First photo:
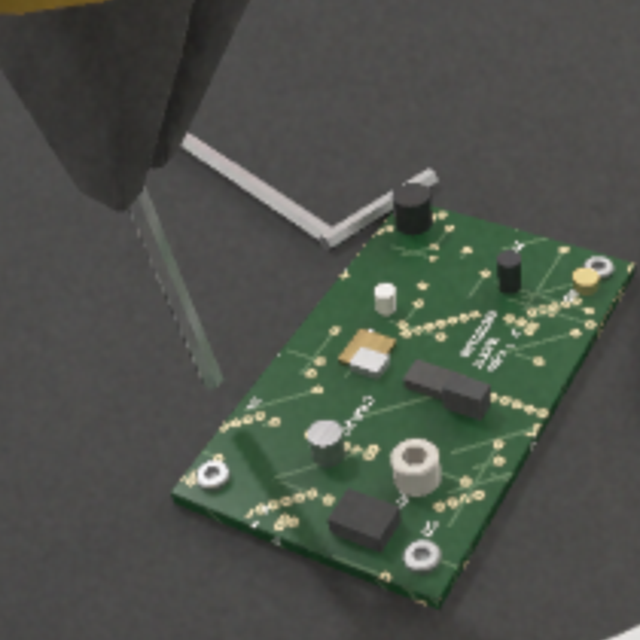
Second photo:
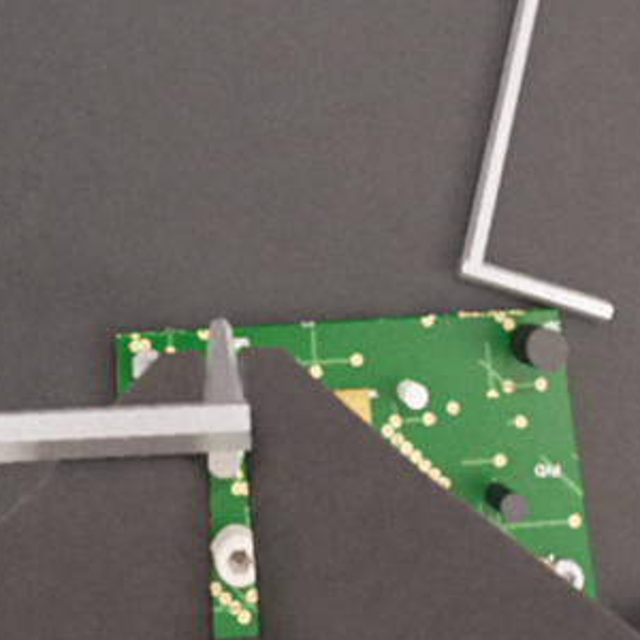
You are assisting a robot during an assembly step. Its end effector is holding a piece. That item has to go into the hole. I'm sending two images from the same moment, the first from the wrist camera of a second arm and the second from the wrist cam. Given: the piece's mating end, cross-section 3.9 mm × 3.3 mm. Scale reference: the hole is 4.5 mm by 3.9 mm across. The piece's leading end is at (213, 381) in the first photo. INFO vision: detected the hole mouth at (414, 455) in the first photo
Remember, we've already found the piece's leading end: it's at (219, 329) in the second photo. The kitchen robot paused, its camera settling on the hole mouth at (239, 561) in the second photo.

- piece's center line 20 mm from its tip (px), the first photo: (179, 301)
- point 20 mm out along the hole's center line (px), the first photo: (404, 368)
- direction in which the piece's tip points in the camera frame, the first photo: [0.08, 0.56, 0.83]
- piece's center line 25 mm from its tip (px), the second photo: (220, 346)
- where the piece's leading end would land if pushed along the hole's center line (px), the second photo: (218, 327)
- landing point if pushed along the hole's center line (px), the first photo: (216, 393)

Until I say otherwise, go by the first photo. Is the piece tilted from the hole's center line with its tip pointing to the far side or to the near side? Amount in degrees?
3 degrees to the far side

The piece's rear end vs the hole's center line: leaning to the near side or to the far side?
near side

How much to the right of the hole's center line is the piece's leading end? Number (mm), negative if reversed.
-29.8

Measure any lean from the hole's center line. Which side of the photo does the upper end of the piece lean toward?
The left.

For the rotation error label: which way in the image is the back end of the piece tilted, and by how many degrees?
Left, 5°

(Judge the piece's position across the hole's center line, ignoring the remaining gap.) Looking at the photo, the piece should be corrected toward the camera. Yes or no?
Yes

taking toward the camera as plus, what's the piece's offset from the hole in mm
-22.7 mm

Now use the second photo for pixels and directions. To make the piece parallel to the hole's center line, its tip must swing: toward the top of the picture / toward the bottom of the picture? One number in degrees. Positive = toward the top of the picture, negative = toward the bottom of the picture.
1

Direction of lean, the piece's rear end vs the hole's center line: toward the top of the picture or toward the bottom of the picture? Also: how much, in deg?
1 degree up
